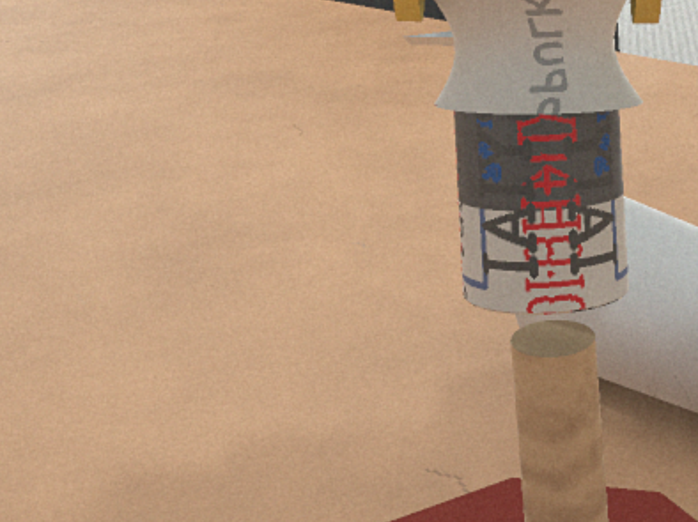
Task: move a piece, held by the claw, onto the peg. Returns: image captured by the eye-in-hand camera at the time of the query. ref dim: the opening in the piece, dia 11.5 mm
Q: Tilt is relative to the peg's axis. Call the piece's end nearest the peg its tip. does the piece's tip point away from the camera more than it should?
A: no
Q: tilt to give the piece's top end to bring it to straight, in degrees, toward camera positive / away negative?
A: +8°
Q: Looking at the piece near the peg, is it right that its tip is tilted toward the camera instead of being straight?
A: Yes
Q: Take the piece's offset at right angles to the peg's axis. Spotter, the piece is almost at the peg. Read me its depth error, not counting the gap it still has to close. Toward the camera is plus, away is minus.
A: +6 mm
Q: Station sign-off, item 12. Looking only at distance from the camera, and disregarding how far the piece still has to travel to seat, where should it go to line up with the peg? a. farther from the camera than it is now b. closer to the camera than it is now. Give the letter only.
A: a
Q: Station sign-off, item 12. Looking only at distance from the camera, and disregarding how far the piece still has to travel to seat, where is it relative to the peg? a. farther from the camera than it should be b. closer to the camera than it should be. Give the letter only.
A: b
